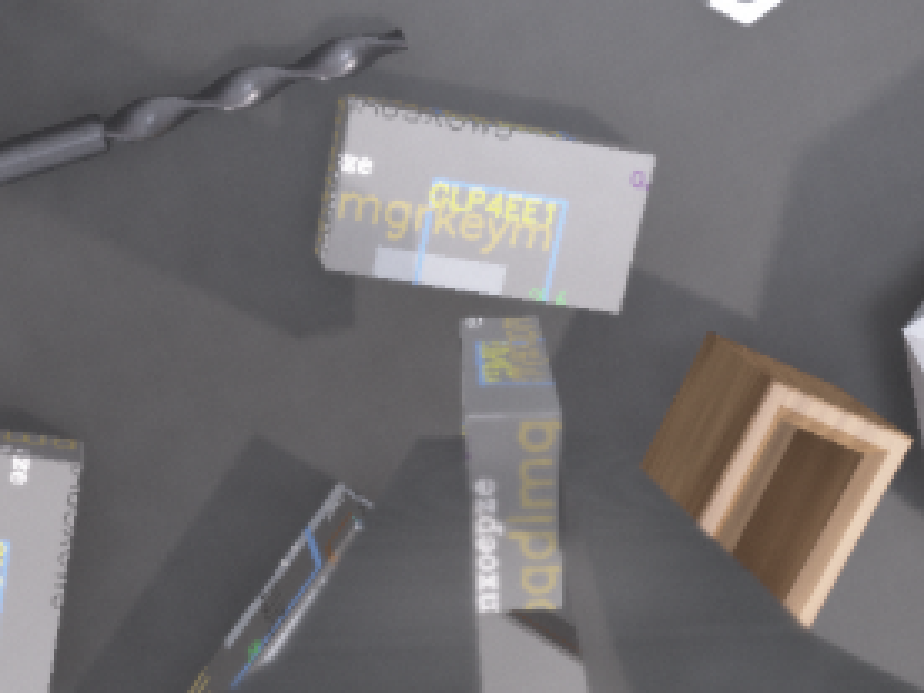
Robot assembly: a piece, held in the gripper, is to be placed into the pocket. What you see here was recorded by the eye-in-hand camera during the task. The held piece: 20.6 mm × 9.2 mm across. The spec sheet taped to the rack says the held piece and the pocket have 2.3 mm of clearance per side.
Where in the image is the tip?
(500, 400)

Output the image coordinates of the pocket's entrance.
(783, 526)

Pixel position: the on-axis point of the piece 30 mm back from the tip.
(511, 482)

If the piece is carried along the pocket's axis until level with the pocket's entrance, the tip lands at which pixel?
(497, 397)

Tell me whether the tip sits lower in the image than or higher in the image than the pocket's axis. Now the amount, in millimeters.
higher, 20.6 mm

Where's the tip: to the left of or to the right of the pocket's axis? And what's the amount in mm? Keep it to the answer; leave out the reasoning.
left, 38.8 mm

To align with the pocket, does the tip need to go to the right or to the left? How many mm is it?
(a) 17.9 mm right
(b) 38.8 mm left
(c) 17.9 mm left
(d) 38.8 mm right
d

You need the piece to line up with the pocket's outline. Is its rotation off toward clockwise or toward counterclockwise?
It's off toward counterclockwise.

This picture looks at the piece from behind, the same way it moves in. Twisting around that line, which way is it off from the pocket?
Counterclockwise.

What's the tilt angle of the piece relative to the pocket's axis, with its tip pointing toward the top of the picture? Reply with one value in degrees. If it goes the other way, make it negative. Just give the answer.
-2

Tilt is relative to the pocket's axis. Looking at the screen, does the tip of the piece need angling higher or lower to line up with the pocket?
Higher

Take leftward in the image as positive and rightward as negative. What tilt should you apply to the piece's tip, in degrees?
11°

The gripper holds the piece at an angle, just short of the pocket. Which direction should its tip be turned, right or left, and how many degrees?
Left, 11 degrees
